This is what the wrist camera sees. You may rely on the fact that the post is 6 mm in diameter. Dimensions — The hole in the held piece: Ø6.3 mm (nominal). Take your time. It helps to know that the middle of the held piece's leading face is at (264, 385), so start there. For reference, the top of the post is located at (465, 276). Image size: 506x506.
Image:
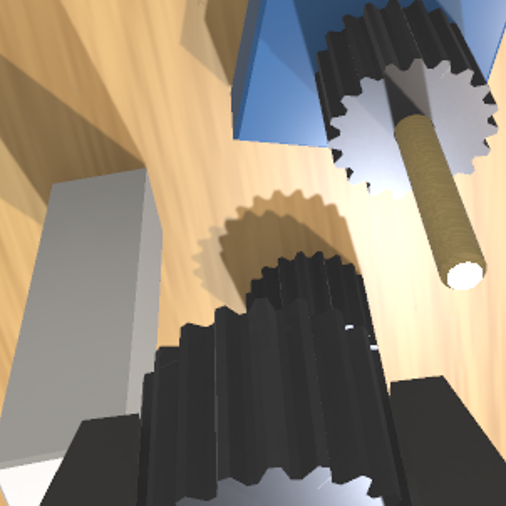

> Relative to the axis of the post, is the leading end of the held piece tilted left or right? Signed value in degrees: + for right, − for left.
0
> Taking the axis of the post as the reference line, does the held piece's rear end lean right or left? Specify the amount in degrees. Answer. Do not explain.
0°
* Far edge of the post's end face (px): (466, 289)
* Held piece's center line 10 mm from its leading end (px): (270, 476)
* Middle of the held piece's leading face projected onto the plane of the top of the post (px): (258, 310)
